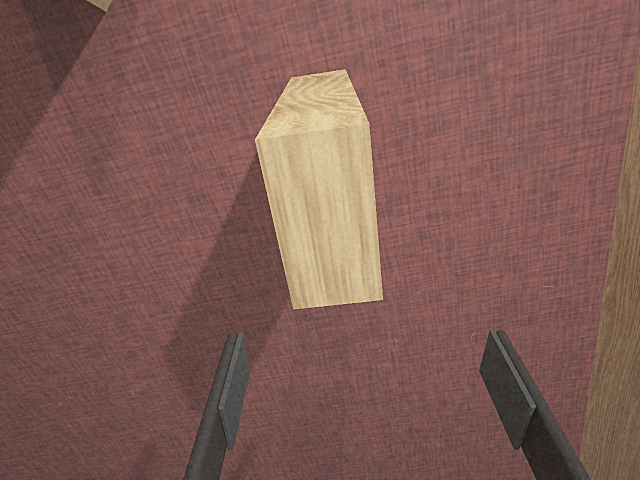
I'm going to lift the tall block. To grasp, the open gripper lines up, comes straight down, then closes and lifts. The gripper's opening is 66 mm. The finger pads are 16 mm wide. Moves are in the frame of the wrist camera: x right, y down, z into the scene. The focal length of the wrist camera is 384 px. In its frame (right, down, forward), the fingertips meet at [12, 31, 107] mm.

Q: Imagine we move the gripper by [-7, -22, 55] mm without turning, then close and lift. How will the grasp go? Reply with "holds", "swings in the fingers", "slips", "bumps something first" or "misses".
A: slips
